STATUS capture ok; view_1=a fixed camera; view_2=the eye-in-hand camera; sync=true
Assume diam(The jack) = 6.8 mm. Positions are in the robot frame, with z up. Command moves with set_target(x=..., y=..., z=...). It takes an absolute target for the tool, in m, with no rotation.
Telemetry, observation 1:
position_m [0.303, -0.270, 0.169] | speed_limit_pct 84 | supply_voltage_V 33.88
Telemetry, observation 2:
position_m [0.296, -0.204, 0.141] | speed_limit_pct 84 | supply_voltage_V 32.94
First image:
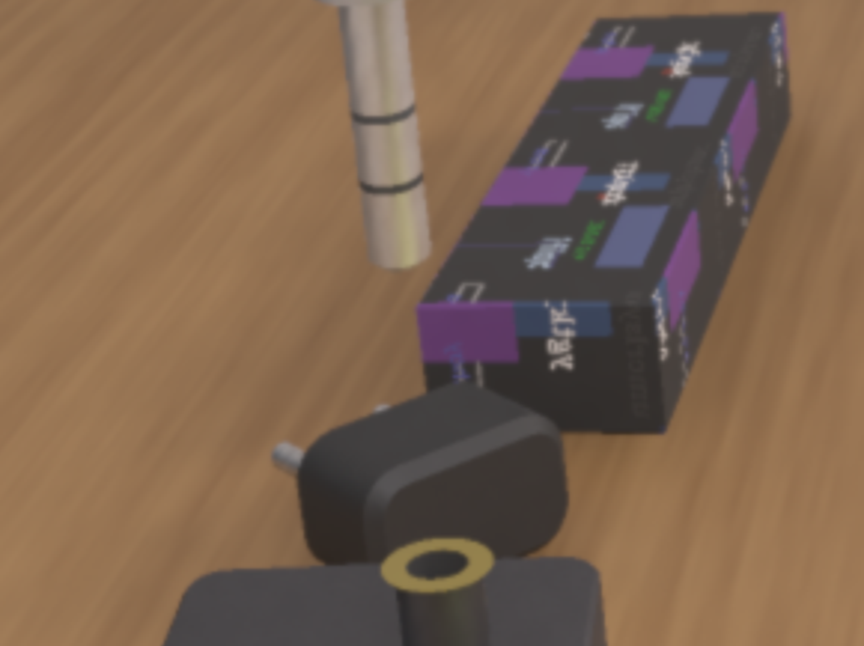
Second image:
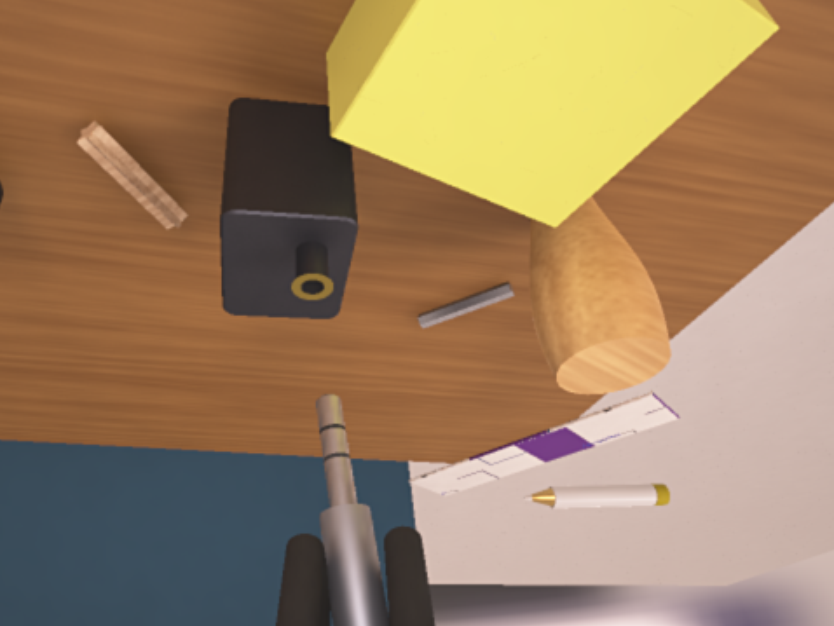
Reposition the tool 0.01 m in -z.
set_target(x=0.296, y=-0.204, z=0.131)
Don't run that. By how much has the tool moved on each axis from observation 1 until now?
[-0.007, 0.066, -0.028]
